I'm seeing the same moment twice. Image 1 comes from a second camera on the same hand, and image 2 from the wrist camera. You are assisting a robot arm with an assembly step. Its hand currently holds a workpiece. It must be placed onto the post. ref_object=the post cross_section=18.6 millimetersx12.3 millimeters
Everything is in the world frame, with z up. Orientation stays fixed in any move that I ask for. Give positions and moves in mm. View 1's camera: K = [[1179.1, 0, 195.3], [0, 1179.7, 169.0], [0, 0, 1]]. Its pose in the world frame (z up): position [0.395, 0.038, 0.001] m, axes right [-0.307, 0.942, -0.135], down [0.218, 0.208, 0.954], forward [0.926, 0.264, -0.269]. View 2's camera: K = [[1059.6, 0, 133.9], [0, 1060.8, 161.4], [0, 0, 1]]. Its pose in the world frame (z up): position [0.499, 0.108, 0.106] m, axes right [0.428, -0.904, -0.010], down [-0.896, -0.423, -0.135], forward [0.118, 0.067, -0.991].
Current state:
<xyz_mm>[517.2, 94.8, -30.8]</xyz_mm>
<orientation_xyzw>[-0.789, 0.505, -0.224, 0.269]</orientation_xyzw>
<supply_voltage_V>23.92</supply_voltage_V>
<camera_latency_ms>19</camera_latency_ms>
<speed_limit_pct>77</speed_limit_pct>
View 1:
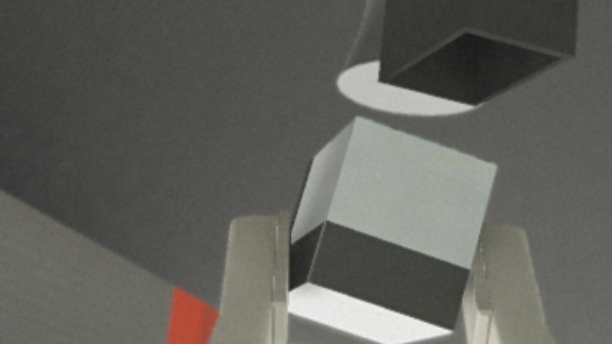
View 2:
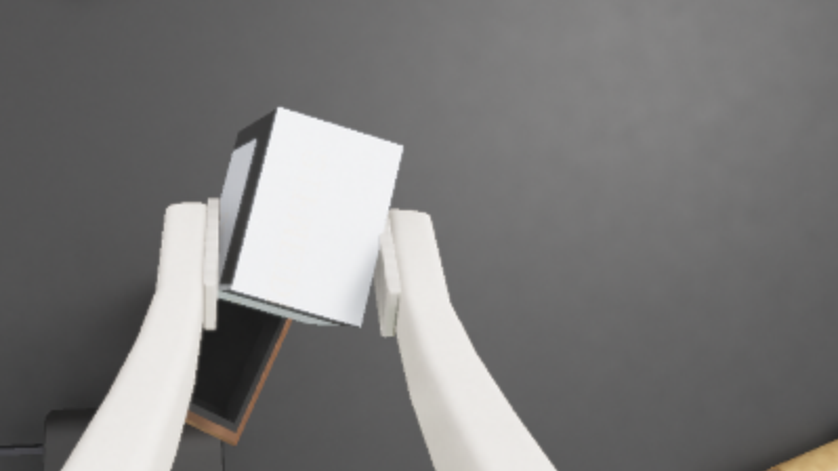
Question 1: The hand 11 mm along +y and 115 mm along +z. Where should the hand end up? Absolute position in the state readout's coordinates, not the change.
[517.2, 105.8, 84.2]
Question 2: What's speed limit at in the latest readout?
77%
